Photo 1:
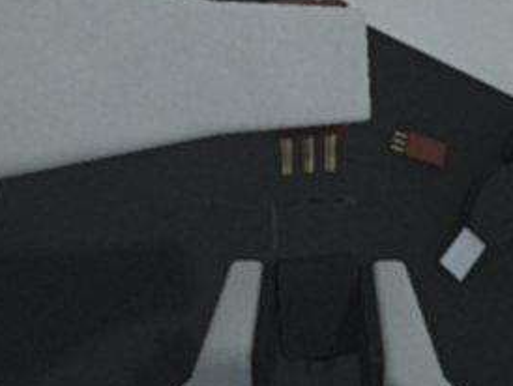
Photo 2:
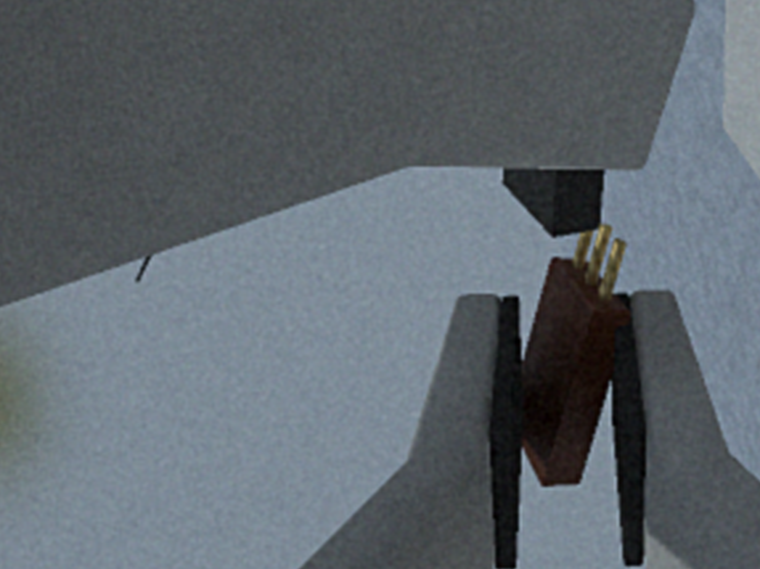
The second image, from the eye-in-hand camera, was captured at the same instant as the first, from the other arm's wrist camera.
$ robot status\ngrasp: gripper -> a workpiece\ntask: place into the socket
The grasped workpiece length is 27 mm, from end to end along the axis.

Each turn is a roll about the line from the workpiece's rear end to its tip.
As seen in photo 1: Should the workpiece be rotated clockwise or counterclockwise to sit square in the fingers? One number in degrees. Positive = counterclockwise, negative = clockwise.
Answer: 22
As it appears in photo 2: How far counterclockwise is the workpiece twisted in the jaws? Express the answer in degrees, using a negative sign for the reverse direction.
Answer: 22
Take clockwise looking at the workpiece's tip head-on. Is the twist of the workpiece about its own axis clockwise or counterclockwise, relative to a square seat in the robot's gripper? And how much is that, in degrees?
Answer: 22° counterclockwise
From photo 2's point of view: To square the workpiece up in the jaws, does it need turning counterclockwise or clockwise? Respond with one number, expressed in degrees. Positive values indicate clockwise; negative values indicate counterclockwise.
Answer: 22
